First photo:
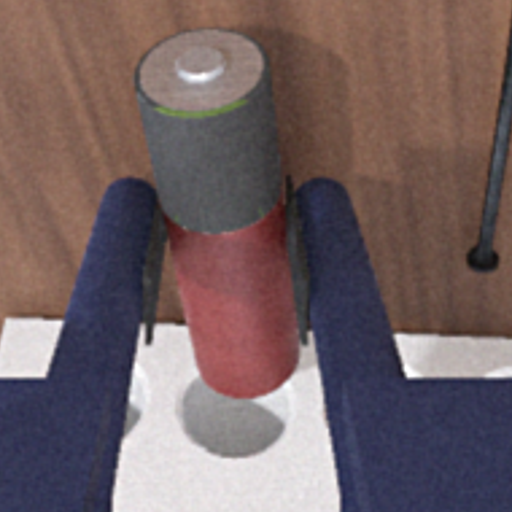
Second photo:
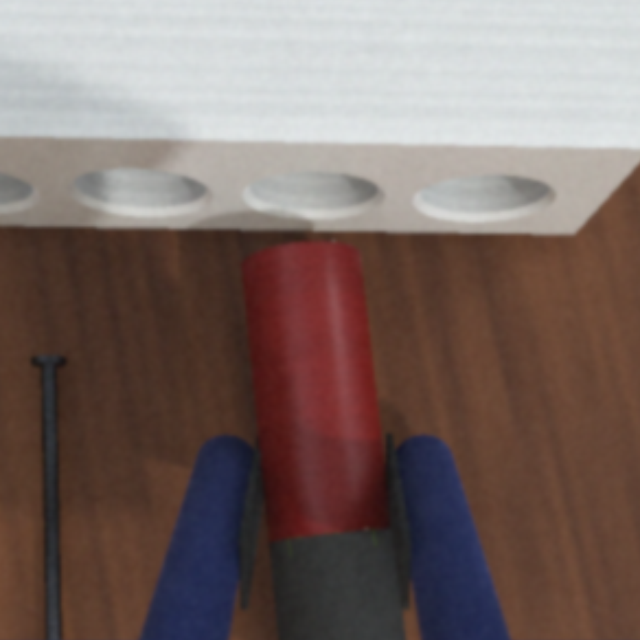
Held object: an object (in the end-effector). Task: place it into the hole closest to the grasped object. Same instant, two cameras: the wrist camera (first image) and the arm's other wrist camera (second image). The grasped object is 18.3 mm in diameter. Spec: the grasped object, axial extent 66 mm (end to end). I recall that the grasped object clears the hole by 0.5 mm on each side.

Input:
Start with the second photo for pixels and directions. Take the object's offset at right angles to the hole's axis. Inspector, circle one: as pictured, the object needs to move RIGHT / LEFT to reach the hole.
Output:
Right
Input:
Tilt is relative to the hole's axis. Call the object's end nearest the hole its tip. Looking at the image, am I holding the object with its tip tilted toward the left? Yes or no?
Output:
Yes
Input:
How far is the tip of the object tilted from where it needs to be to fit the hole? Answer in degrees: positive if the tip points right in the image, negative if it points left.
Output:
-6°
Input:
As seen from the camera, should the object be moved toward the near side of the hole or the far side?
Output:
near
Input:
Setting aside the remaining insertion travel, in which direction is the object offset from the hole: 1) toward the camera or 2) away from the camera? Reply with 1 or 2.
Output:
2
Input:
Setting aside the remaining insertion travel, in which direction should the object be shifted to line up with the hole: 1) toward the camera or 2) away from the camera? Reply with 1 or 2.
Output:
1
